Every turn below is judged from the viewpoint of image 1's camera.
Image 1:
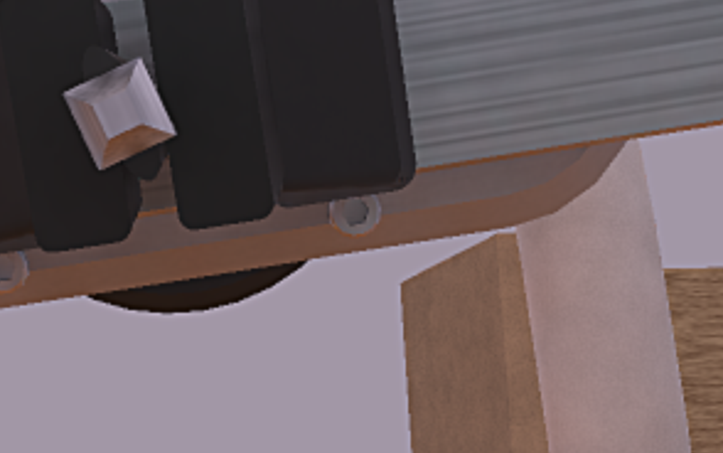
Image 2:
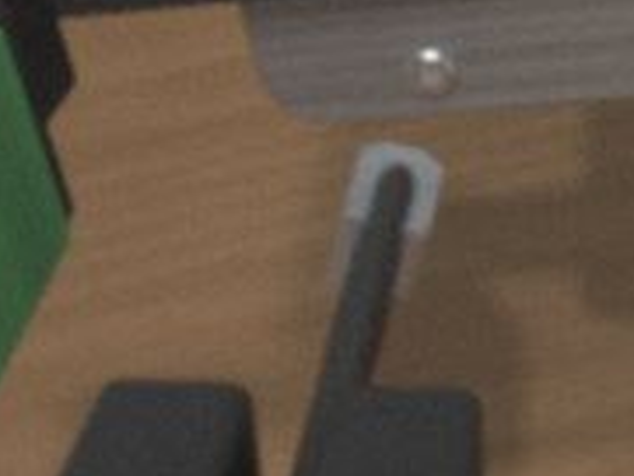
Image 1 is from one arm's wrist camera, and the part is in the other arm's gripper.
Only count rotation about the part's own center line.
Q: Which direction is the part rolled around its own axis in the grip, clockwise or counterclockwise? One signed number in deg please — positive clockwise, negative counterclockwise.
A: -16
